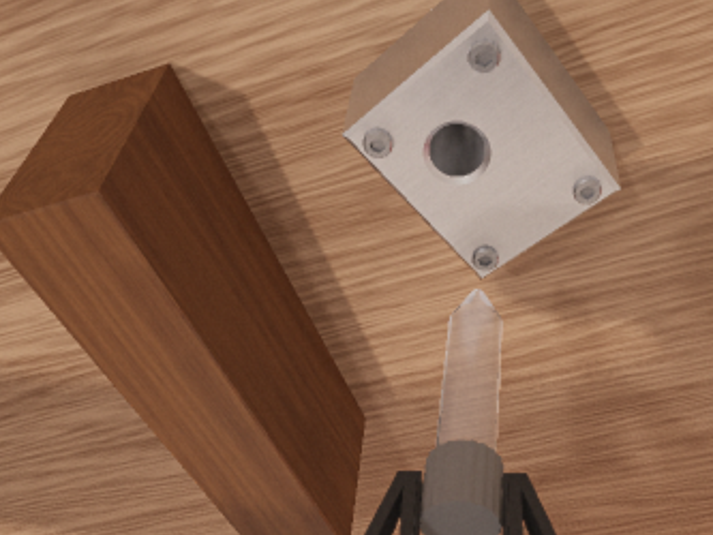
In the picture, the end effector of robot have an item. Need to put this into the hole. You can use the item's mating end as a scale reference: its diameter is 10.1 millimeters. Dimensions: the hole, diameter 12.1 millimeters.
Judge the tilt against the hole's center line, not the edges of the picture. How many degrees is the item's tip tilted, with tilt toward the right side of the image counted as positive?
3°
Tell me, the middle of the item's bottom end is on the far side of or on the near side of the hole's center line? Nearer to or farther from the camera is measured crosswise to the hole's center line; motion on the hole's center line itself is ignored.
far side
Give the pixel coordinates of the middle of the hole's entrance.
(457, 153)
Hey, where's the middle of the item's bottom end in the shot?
(477, 294)
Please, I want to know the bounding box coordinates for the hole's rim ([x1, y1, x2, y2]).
[428, 126, 485, 179]
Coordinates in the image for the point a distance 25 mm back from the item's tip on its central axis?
(471, 382)
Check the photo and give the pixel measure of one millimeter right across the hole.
4.7
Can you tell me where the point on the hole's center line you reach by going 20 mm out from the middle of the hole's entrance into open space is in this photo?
(455, 205)
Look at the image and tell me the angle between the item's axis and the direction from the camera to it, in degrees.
38
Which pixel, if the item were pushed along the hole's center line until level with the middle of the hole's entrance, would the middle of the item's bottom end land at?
(478, 200)
